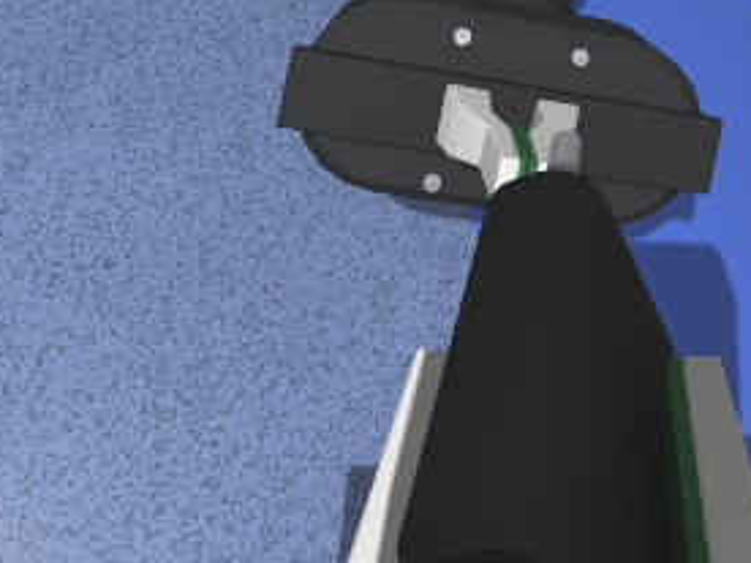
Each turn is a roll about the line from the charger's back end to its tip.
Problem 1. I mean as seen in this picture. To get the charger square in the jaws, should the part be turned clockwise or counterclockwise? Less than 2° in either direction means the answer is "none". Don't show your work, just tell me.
clockwise
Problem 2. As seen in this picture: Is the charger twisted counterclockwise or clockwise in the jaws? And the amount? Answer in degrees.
counterclockwise, 23°
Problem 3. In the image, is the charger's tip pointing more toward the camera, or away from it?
away
